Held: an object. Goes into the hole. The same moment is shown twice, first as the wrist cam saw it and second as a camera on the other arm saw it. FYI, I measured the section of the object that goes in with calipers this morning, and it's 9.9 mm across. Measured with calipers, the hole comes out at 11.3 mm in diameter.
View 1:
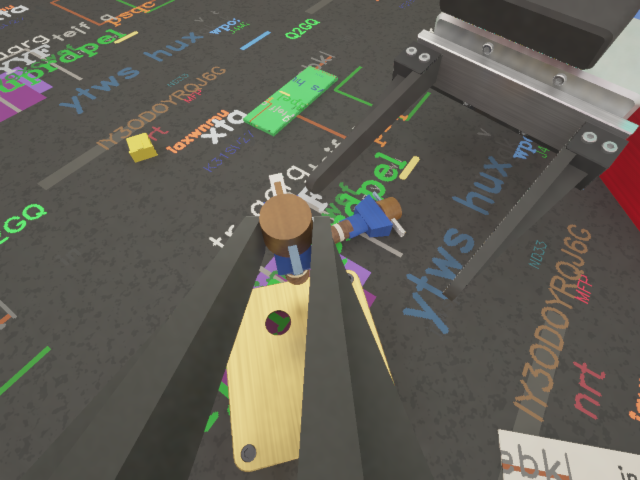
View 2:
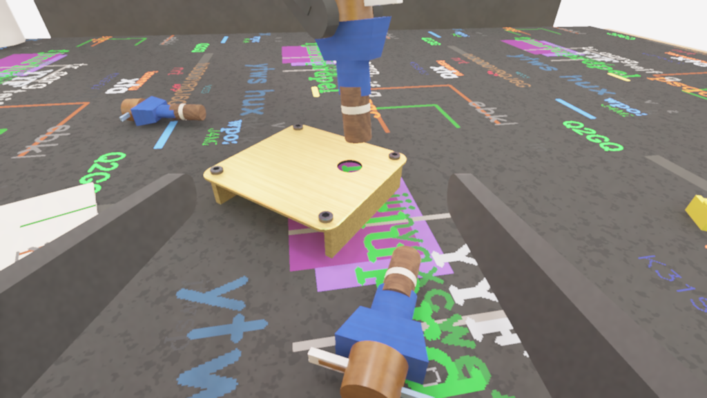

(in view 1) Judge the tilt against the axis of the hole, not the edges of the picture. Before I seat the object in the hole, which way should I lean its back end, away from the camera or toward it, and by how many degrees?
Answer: Away from the camera, by 8 degrees.
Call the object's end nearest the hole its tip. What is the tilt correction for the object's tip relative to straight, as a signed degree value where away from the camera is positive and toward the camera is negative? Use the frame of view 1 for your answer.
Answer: -8°
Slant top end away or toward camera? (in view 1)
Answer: away
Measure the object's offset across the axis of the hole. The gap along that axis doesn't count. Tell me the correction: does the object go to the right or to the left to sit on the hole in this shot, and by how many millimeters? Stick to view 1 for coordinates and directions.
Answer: To the left, 11.2 millimeters
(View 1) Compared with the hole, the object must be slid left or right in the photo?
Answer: Left
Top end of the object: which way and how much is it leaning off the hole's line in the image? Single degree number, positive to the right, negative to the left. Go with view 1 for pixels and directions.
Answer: -3°
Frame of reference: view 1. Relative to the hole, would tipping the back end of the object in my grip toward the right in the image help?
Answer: Yes
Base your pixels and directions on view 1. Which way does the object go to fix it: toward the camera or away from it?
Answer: Toward the camera, 11.4 mm.
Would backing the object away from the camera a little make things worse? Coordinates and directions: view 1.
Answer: Yes
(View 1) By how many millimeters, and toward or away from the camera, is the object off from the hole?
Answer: 11.4 mm away from the camera.
